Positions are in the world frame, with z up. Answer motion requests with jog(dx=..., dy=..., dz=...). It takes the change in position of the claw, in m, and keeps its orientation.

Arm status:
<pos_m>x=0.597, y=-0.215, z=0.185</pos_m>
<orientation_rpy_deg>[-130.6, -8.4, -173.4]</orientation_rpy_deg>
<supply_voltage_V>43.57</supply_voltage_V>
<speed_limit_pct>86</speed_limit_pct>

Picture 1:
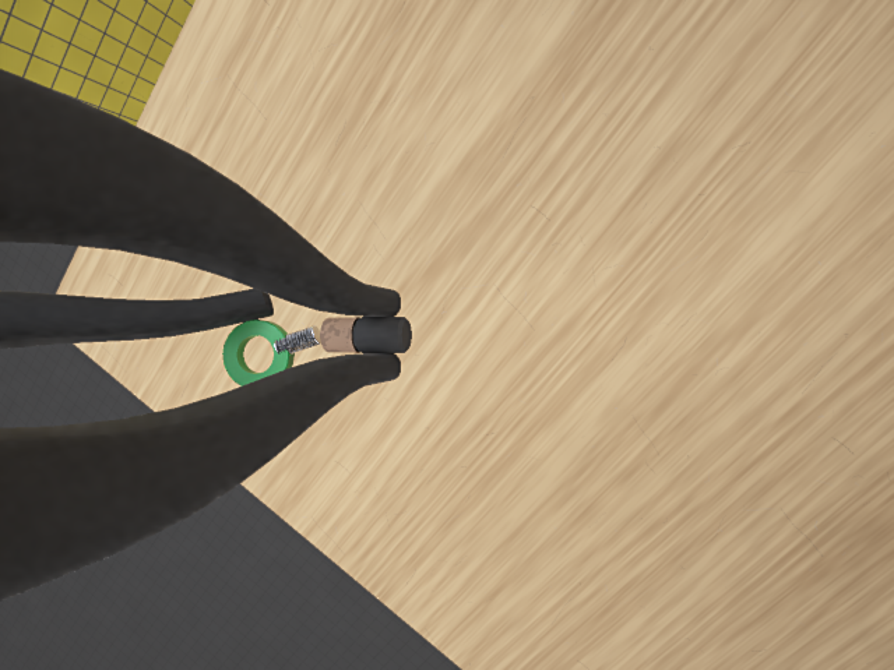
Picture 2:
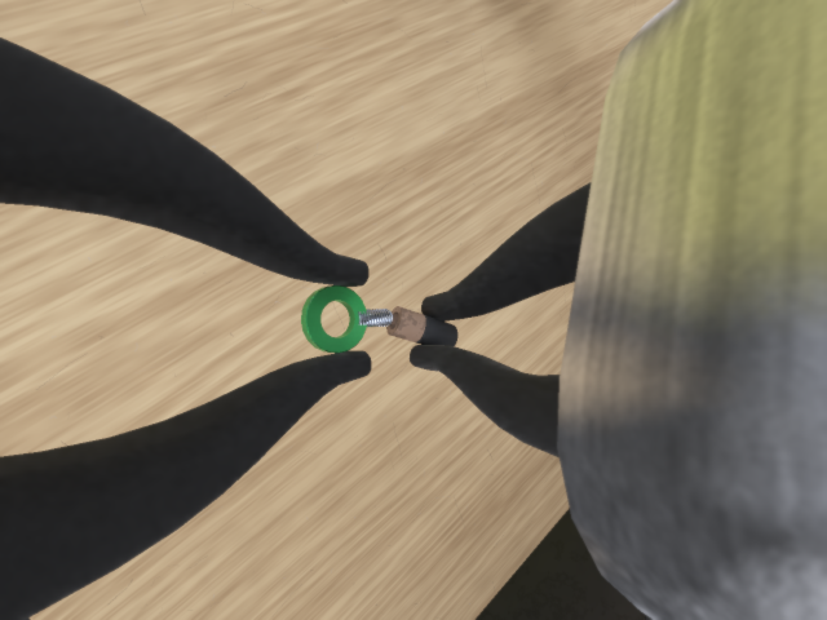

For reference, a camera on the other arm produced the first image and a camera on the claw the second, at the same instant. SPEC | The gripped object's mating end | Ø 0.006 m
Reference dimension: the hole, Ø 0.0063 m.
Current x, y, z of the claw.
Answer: x=0.597, y=-0.215, z=0.185
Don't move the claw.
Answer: jog(dx=0.000, dy=0.000, dz=0.000)
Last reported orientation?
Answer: [-130.6, -8.4, -173.4]
